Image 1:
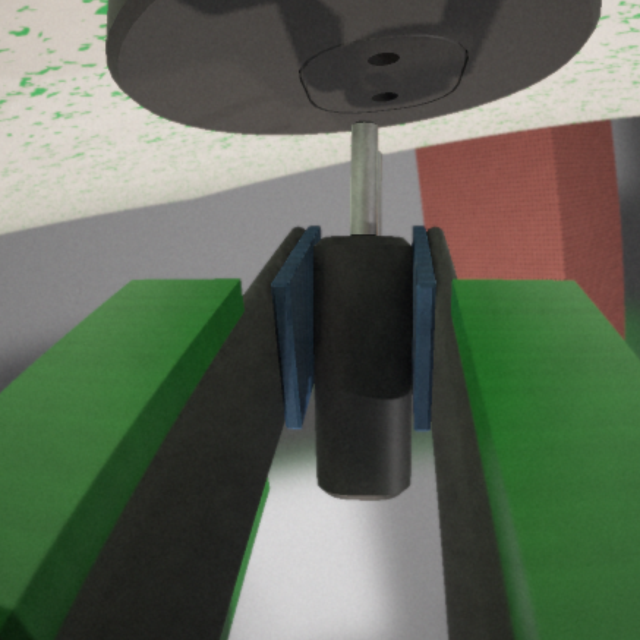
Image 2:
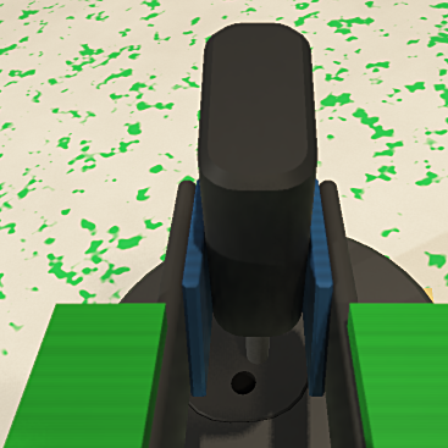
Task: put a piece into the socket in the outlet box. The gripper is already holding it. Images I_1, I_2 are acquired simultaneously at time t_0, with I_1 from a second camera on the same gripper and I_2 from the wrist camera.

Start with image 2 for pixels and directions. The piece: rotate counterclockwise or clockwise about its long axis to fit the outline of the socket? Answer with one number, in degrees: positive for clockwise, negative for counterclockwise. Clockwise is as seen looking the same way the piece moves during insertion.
0.9
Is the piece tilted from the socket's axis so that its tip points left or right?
Left
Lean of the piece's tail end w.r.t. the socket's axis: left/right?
Right
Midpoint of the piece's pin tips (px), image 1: [368, 138]
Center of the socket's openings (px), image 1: [384, 79]
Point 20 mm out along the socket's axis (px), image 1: [398, 185]
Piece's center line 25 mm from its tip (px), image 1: [366, 277]
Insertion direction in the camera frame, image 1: [-0.12, -0.99, -0.05]
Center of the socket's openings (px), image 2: [244, 342]
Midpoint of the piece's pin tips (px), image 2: [257, 313]
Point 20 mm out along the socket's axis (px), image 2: [229, 295]
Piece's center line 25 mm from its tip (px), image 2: [257, 242]
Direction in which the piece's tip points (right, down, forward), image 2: [0.00, 0.56, 0.83]
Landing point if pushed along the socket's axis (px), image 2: [263, 337]
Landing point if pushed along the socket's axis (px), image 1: [361, 84]
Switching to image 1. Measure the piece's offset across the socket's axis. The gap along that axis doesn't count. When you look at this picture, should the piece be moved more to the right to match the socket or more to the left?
right
